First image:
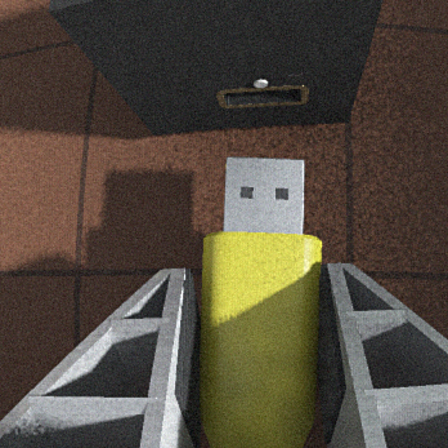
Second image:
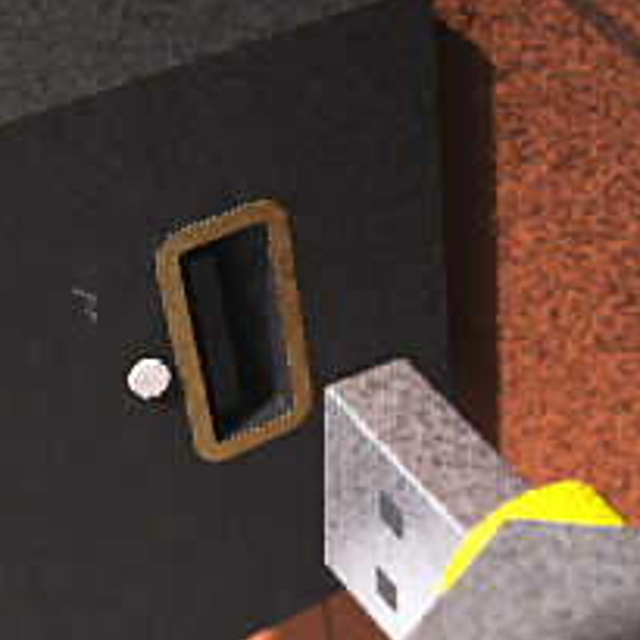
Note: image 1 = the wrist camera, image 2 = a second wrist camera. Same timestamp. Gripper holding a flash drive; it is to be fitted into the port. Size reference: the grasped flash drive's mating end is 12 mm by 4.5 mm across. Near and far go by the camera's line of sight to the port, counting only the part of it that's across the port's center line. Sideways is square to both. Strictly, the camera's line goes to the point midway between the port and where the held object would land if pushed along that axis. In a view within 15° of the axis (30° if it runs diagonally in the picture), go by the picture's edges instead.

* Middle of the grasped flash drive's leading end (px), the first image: (265, 161)
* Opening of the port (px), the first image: (263, 97)
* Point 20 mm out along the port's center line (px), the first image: (267, 215)
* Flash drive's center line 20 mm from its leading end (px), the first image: (261, 288)
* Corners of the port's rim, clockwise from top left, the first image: (222, 93), (301, 88), (301, 101), (227, 105)
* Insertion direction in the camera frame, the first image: [-0.03, -1.00, -0.01]
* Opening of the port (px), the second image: (239, 337)
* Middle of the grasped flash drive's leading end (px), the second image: (361, 462)
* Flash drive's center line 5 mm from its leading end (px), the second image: (419, 526)
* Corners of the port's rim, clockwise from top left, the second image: (175, 253), (265, 218), (294, 410), (215, 446)
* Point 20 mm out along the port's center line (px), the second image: (464, 567)
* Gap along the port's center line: 11.3 mm
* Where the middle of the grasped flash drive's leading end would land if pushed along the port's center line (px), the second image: (239, 338)
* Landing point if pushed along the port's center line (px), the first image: (262, 97)

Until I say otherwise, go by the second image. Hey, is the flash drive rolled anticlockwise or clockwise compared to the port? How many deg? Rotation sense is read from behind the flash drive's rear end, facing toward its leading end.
4° clockwise

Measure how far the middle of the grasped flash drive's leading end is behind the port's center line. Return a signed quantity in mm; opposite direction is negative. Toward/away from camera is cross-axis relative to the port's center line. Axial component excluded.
0.0

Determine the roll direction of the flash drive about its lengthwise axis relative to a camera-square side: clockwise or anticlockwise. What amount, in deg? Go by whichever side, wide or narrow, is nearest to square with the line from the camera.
31° clockwise

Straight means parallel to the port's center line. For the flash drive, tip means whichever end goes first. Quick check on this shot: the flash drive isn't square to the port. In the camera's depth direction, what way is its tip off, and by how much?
Toward the camera, 4°

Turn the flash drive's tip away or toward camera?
away

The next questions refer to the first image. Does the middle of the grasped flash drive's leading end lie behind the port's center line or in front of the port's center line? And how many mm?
0.0 mm
